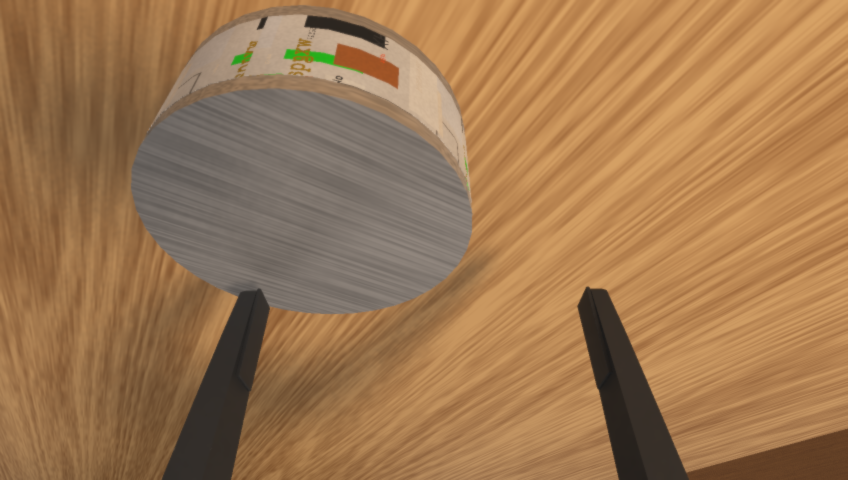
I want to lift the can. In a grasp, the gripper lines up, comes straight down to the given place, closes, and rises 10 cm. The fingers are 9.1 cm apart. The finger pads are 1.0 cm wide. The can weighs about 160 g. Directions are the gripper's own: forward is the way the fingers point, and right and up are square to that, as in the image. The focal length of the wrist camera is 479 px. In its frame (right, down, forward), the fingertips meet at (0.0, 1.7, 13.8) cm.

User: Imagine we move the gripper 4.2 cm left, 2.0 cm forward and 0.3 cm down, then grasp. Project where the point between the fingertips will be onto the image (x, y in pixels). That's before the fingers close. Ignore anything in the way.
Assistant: (290, 250)

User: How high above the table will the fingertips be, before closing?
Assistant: 2.2 cm

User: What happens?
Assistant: A finger hits the can on the way in.

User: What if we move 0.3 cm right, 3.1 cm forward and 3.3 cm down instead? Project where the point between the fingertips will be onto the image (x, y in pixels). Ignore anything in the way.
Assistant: (431, 275)

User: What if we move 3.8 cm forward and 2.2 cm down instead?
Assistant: (423, 243)

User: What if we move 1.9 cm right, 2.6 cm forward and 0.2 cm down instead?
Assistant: (480, 231)

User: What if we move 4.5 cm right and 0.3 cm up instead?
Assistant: (583, 290)

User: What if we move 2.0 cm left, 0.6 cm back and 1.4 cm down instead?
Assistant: (359, 339)

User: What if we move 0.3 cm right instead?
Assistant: (432, 297)

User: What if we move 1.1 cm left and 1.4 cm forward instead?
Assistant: (386, 257)
